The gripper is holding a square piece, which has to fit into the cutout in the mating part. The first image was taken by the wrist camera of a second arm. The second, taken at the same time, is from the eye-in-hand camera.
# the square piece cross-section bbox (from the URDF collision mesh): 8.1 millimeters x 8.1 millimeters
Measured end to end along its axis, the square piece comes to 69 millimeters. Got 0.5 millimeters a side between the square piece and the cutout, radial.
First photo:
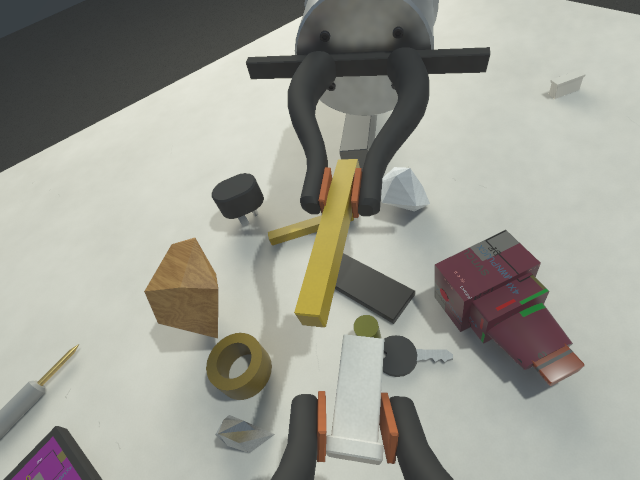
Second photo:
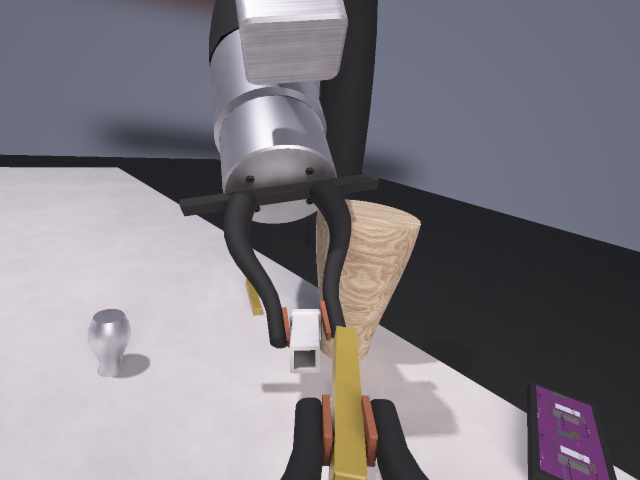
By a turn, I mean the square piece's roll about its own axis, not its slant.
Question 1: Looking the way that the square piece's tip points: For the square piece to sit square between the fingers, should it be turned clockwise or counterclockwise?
counterclockwise

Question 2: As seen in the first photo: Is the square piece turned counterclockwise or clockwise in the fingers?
counterclockwise

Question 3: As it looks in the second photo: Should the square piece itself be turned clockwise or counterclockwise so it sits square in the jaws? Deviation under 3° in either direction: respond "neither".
counterclockwise
